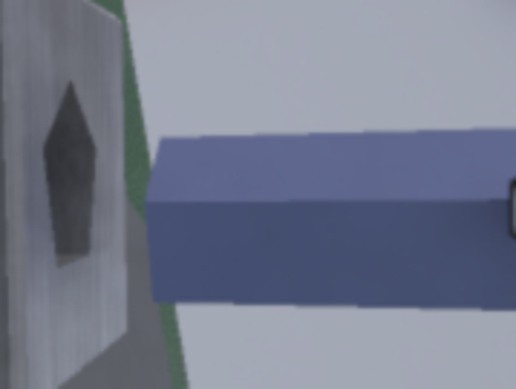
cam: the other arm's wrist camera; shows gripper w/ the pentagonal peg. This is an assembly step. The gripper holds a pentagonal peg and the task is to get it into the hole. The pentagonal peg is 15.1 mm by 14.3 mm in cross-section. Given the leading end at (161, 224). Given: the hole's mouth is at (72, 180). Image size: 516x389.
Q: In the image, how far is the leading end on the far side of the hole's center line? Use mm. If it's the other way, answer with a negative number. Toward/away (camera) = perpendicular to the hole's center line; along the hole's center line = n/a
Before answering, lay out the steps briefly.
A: Leading end at (161, 224), hole at (72, 180)
Gap along the axis ≈ 5.3 mm
Pushed straight in, it lands at (104, 224)
Its miss has a component of 31.6 px farther from the camera
Scale that way ≈ 2.99 px/mm
Offset = 31.6 / 2.99 = 10.6 mm
So: 10.6
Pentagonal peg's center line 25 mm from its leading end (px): (458, 224)
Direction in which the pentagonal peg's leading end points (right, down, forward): [-0.96, 0.00, 0.28]
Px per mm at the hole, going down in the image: 12.3
